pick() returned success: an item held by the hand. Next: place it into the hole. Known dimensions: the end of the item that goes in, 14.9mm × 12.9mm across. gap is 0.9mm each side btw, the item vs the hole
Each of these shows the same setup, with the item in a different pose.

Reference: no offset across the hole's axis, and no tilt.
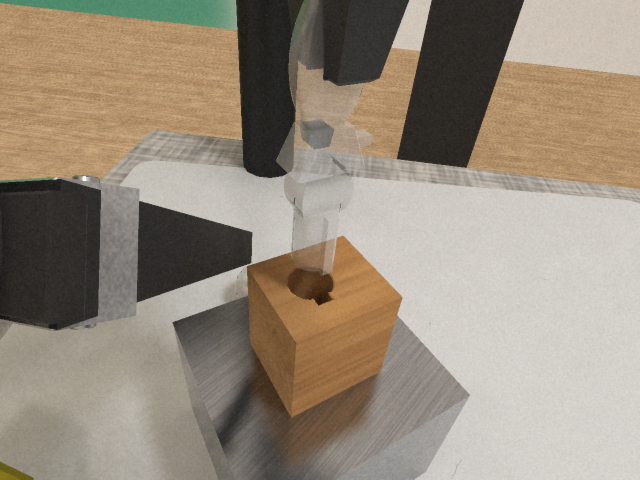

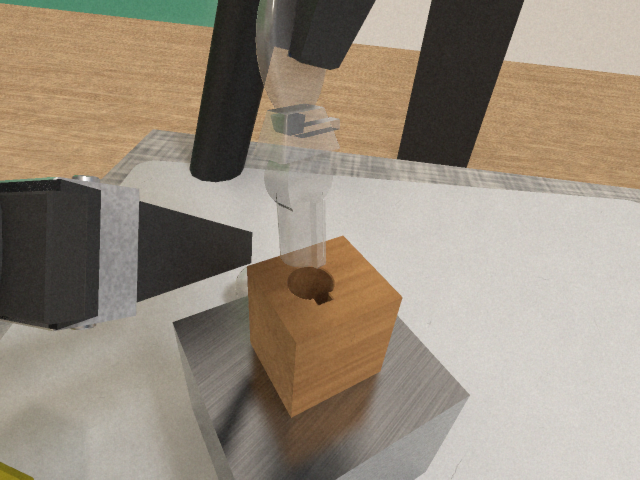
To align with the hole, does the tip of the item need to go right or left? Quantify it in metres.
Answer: 0.0031 m right
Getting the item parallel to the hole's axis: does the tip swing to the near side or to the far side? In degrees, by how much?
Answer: 11° to the far side
